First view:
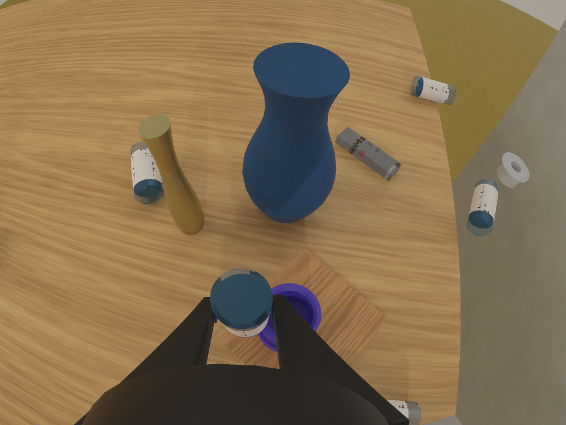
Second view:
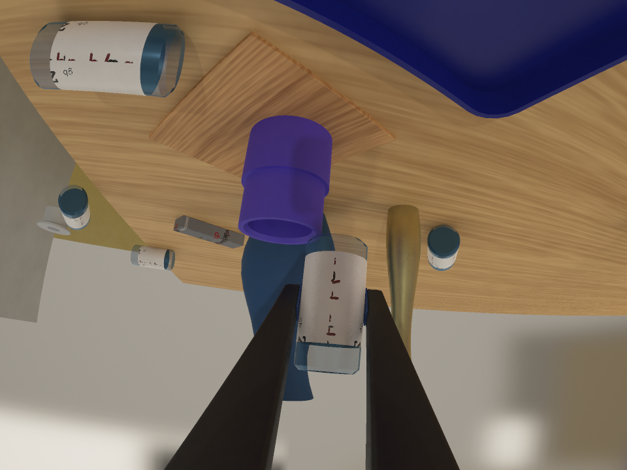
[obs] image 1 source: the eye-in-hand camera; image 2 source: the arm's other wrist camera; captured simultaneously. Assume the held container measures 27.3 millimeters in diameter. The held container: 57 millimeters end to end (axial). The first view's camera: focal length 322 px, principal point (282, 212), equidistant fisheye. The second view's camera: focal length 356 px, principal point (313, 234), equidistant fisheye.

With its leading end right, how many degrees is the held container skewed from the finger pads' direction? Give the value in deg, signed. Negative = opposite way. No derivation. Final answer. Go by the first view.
-1

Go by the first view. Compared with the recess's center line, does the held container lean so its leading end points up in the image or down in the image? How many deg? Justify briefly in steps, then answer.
Leading end at (245, 315)
50 mm back along its center line: (241, 300)
If it were straight, that would be at (239, 295)
The difference has a component of 5.0 px down in the image
At about 2.15 px/mm, that's 5.0 / 2.15 = 2.3 mm
Its tail end leans asin(2.3 / 50) = 3° that way, so its leading end points up in the image
Answer: 3° up

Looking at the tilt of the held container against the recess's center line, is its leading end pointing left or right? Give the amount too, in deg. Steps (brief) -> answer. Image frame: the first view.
Leading end at (245, 315)
50 mm back along its center line: (241, 300)
If it were straight, that would be at (239, 295)
The difference has a component of 2.0 px right
At about 2.22 px/mm, that's 2.0 / 2.22 = 0.9 mm
Its tail end leans asin(0.9 / 50) = 1° that way, so its leading end points left
Answer: 1° left

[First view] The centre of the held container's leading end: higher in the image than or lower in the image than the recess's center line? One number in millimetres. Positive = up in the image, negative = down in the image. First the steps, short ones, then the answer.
Leading end at (245, 315), recess at (290, 313)
Gap along the axis ≈ 3.4 mm
Pushed straight in, it lands at (245, 316)
Its miss has a component of 4.3 px down in the image
Scale that way ≈ 1.6 px/mm
Offset = 4.3 / 1.6 = 2.7 mm
Answer: -2.7

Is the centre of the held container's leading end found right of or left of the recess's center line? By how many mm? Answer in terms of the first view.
26.7 mm left

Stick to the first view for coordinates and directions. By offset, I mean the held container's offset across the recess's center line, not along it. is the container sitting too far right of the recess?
no
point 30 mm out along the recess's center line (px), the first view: (294, 302)
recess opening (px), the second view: (279, 232)
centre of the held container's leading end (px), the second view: (337, 242)
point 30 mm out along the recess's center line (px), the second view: (272, 296)
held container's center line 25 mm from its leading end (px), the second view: (333, 297)
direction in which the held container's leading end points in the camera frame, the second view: [0.10, -0.93, 0.35]
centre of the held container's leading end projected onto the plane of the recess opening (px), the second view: (338, 235)

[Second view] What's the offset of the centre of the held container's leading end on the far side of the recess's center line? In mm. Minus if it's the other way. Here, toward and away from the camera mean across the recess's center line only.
-3.1

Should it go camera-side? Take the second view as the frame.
No.
